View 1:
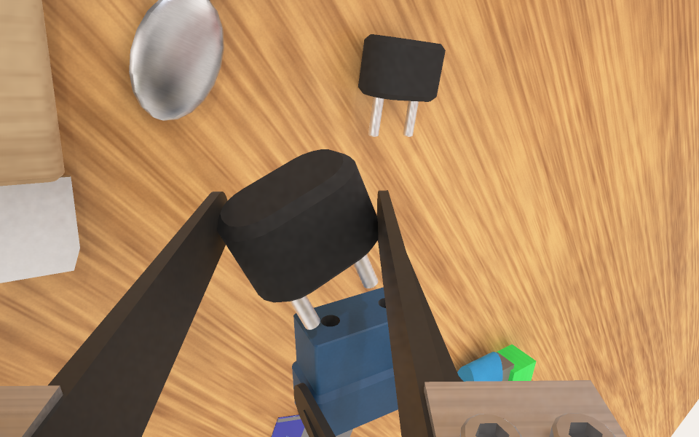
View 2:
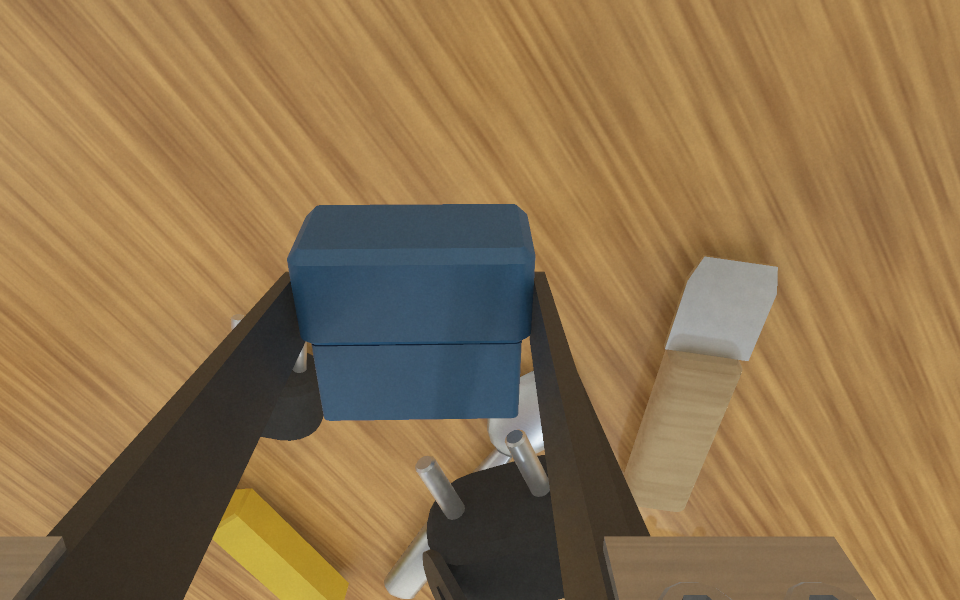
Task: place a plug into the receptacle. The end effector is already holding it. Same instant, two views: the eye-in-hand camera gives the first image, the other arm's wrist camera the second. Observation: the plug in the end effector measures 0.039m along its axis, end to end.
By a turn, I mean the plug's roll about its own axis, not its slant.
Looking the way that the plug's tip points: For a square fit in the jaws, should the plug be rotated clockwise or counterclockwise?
clockwise

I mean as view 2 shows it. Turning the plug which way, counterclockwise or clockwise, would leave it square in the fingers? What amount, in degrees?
29° counterclockwise

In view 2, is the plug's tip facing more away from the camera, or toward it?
toward
